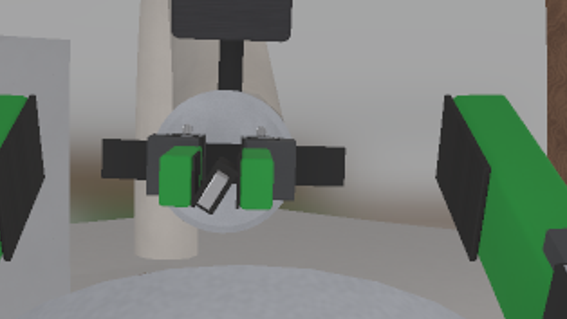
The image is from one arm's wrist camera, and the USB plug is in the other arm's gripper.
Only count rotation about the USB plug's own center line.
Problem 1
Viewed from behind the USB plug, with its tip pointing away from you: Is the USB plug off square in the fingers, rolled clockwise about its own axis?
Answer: no
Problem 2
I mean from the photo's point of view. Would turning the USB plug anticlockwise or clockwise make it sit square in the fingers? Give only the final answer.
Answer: anticlockwise
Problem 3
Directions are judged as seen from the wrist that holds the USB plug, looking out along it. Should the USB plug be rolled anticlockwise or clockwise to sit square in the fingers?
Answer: clockwise
